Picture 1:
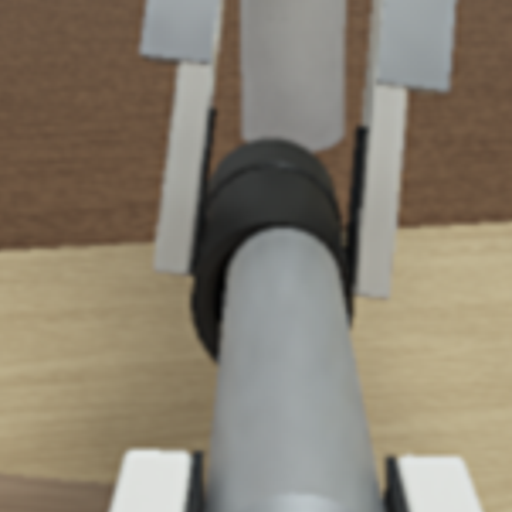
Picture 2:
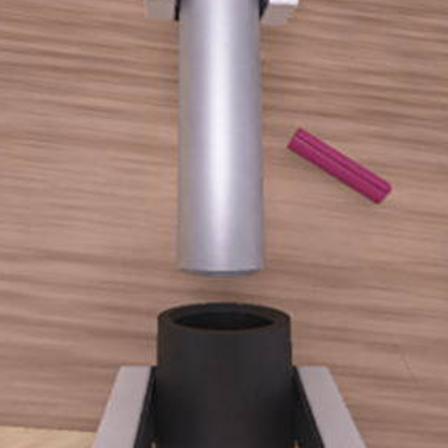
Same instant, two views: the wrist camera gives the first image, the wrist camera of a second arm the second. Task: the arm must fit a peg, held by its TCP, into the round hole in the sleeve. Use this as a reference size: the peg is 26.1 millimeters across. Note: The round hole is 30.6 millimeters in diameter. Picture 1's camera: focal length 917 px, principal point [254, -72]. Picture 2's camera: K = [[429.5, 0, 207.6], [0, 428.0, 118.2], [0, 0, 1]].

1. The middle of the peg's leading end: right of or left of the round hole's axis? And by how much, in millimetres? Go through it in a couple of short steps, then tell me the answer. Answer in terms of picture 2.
Tip at [220, 271], round hole at [223, 315]
Gap along the axis ≈ 14.6 mm
Pushed straight in, it lands at [221, 325]
Its miss has a component of 2.6 px left
Scale that way ≈ 3.36 px/mm
Offset = 2.6 / 3.36 = 0.8 mm
Answer: 0.8 mm left
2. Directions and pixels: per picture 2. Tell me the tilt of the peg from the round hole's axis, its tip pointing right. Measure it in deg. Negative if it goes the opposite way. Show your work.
Tip at [220, 271]
50 mm back along its center line: [219, 105]
If it were straight, that would be at [219, 105]
The difference has a component of 0.0 px right
At about 3.17 px/mm, that's 0.0 / 3.17 = 0.0 mm
Its tail end leans asin(0.0 / 50) = 0° that way
Answer: 0
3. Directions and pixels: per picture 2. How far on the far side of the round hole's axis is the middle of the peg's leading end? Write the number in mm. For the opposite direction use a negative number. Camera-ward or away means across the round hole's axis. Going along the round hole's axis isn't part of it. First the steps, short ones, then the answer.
Picture 2: tip at [220, 271], round hole at [223, 315]
Picture 1: tip at [283, 281], round hole at [272, 304]
Let g be the gap along the axis, d the offset away from picture 2's camera, and s the offset to the right in picture 2
s ≈ -0.8 mm
In picture 2 it looks 11.6 mm out along the axis: 0.98 g + 0.21 d = 11.6
In picture 1 it looks -5.0 mm out along the axis: 0.4 g + 0.9 d - 0.14 s = -5.0
Solving: g = 14.4 mm, d = -12.1 mm
Answer: -12.1
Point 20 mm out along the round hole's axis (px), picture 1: [272, 342]
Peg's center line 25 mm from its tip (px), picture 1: [285, 330]
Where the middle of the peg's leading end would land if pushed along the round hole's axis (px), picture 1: [282, 257]
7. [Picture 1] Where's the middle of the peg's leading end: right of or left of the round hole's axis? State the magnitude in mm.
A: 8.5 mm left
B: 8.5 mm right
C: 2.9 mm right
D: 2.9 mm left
C
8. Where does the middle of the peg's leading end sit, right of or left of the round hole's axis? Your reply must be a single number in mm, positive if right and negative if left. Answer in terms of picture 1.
+2.9
